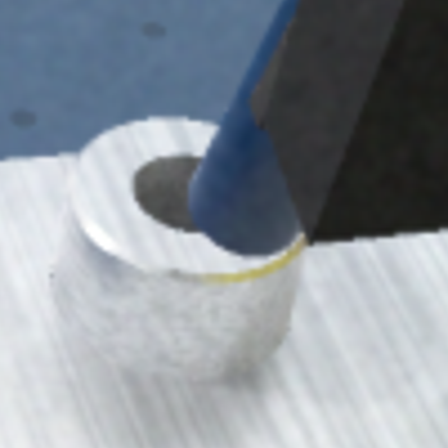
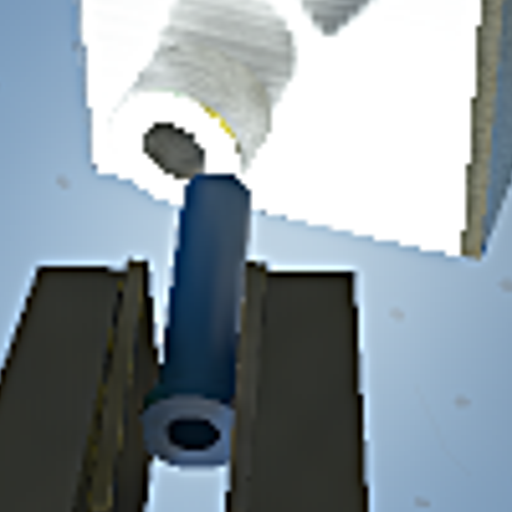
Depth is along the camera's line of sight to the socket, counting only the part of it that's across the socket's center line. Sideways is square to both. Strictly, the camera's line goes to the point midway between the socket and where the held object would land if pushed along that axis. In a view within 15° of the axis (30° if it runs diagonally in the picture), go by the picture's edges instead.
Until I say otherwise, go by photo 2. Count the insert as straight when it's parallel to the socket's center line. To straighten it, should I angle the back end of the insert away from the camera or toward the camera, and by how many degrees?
Away from the camera, 9 degrees
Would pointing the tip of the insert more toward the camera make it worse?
No
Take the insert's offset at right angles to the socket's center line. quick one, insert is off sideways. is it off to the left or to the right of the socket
to the right
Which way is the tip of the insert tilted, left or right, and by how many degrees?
Left, 16 degrees
